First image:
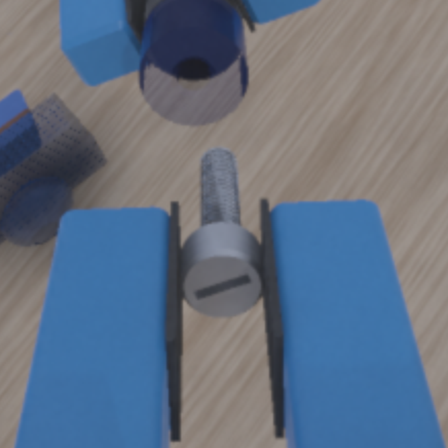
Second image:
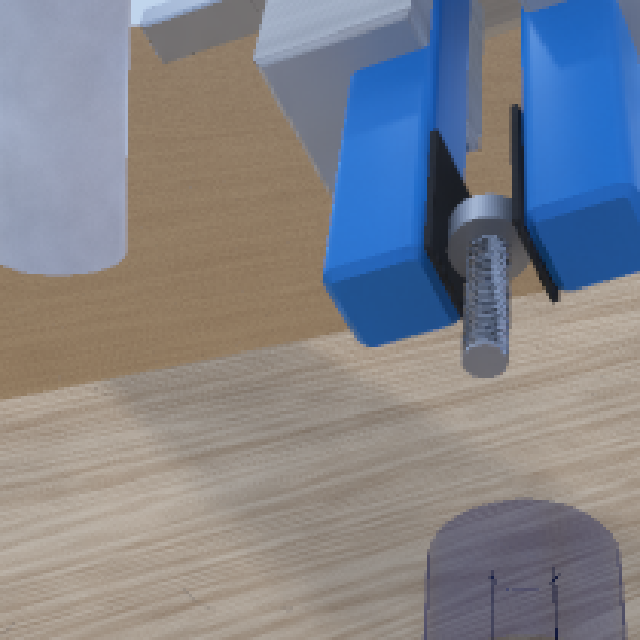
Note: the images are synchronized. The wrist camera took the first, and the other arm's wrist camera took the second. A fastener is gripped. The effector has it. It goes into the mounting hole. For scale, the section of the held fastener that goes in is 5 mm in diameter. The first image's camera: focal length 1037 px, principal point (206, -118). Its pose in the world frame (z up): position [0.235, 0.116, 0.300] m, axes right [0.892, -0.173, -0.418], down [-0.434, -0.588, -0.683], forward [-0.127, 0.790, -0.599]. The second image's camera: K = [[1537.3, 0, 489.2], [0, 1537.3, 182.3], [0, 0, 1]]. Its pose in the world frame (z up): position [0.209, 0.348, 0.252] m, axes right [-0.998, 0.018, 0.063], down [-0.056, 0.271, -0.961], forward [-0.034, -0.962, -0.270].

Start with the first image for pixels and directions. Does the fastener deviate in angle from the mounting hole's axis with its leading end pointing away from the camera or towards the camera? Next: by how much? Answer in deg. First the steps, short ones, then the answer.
If it were straight, the fastener would be seen about 33° from end-on
It's seen about 35° from end-on
Its back end leans 35 - 33 = 2° away from the camera, so its leading end points towards the camera
Answer: towards, 2 deg

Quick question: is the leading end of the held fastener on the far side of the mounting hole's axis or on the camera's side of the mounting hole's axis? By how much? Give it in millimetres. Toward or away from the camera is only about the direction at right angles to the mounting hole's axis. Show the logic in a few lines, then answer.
The first image: leading end at (218, 161), mounting hole at (193, 77)
The second image: leading end at (484, 361), mounting hole at (523, 564)
Let g be the gap along the axis, d the offset away from the first image's camera, and s the offset to the right in the first image
s ≈ 3.4 mm
In the first image it looks 10.9 mm out along the axis: 0.47 g + 0.88 d - 0.02 s = 10.9
In the second image it looks 20.1 mm out along the axis: 0.78 g - 0.59 d - 0.23 s = 20.1
Solving: g = 25.8 mm, d = -1.3 mm
Answer: camera's side, 1.3 mm
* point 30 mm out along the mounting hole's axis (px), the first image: (193, 189)
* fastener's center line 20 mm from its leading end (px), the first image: (221, 266)
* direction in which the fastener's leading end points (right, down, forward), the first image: [-0.01, -0.34, 0.94]
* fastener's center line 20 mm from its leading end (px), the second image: (489, 243)
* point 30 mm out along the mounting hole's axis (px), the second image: (520, 333)
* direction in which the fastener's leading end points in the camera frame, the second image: [-0.02, 0.57, -0.82]
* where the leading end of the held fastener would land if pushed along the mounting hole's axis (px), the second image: (482, 564)
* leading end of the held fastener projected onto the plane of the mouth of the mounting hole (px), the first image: (215, 69)
